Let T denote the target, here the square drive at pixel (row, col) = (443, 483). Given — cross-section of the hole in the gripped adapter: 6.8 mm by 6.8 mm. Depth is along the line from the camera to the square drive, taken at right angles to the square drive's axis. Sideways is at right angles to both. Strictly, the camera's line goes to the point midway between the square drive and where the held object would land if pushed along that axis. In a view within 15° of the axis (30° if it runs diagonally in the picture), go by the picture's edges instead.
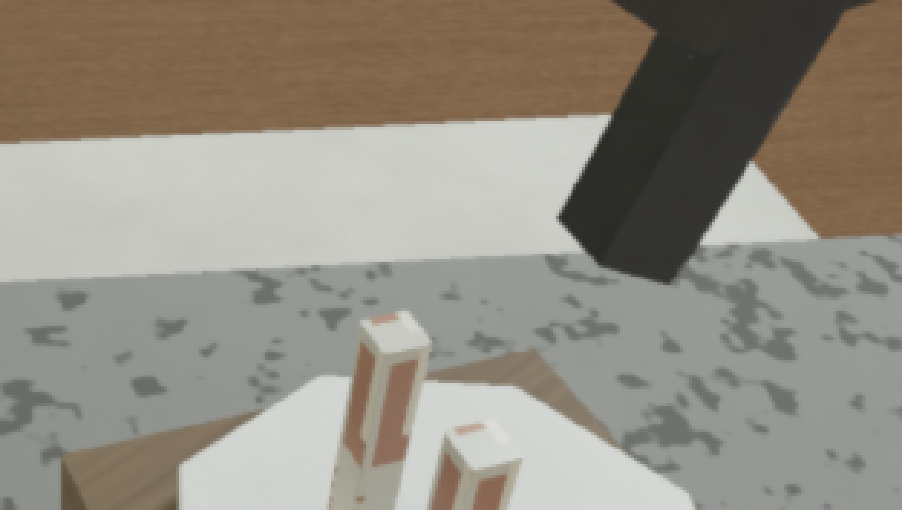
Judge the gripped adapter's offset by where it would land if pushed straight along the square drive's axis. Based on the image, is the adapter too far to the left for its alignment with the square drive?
No
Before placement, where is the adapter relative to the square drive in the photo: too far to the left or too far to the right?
It's too far to the right.
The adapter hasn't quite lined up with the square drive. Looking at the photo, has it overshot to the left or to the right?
It has overshot to the right.
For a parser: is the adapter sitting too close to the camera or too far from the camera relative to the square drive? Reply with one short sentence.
It is too far from the camera.
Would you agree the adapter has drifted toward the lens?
No
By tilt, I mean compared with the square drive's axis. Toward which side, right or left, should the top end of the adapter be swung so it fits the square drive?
left
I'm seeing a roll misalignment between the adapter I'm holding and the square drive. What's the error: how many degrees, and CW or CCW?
4° CCW
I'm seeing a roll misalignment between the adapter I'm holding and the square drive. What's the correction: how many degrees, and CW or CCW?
4° CW
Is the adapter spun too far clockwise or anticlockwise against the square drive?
anticlockwise
